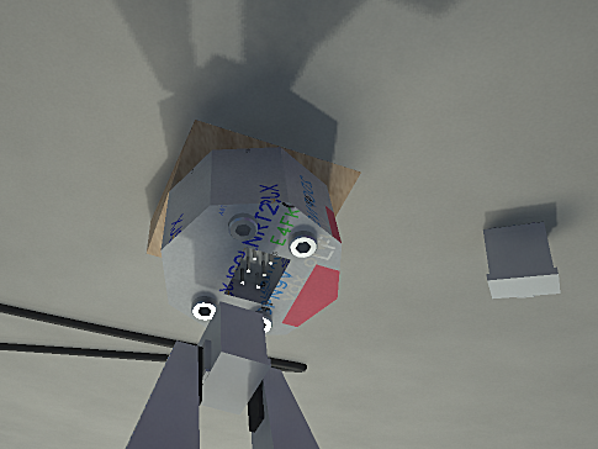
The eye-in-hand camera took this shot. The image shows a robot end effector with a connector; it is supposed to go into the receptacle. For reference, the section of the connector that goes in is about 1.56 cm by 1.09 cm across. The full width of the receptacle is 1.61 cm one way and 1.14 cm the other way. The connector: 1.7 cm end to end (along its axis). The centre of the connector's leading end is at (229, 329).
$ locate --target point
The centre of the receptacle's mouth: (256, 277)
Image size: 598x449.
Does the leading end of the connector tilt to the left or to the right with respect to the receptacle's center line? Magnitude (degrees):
1° left
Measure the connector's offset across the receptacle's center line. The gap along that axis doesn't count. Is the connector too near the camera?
No
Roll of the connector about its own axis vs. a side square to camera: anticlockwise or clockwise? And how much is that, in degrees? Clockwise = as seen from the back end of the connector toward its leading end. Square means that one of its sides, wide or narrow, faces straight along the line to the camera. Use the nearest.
24° clockwise
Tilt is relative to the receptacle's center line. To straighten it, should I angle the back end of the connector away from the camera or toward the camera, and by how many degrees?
Away from the camera, 3 degrees
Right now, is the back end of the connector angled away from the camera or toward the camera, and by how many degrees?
Toward the camera, 3 degrees
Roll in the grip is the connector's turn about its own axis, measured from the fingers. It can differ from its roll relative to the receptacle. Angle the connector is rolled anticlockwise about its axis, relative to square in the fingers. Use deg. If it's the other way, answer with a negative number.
0
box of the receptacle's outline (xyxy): [223, 247, 291, 305]
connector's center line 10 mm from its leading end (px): (230, 360)
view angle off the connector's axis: 44°
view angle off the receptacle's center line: 42°
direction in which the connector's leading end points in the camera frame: [0.00, -0.53, 0.85]
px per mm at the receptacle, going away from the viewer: 3.0
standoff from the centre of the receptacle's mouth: 9.5 mm
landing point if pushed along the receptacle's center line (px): (228, 301)
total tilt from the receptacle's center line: 3°
